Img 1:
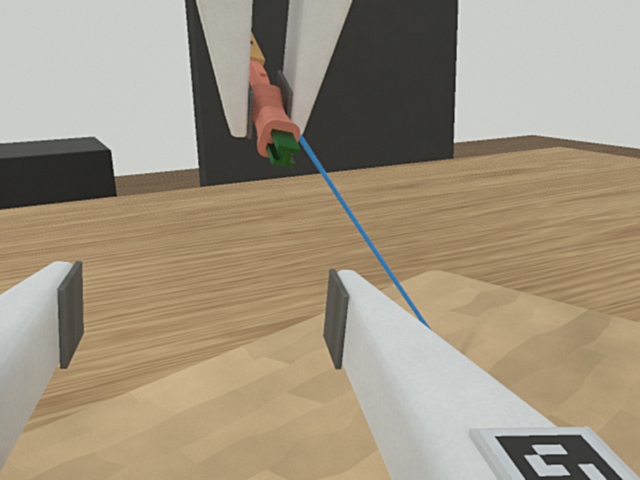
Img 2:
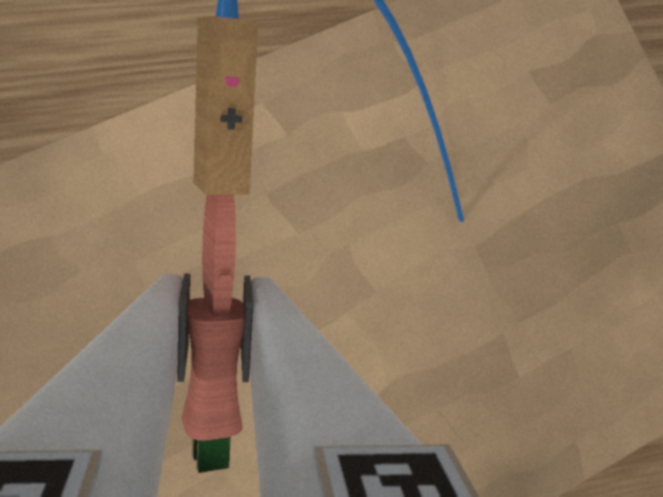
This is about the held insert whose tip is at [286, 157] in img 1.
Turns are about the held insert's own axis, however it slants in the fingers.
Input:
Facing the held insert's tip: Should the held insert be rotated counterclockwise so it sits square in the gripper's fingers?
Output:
Yes
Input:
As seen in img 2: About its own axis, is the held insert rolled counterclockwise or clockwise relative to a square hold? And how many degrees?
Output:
14 deg counterclockwise
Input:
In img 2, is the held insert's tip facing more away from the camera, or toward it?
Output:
Away
